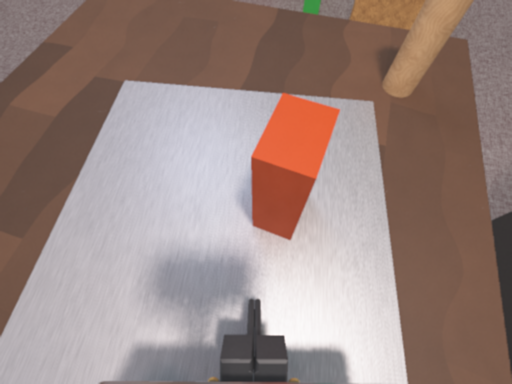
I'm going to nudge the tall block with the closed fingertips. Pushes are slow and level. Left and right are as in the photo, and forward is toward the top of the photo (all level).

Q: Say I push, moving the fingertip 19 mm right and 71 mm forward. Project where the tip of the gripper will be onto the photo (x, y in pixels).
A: (279, 214)

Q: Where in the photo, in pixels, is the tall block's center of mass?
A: (287, 179)

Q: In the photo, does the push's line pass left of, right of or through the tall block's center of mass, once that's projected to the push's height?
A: Through it

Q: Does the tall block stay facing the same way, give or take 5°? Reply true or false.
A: true

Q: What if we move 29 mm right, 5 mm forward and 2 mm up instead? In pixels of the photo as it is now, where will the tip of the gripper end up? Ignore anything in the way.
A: (298, 307)
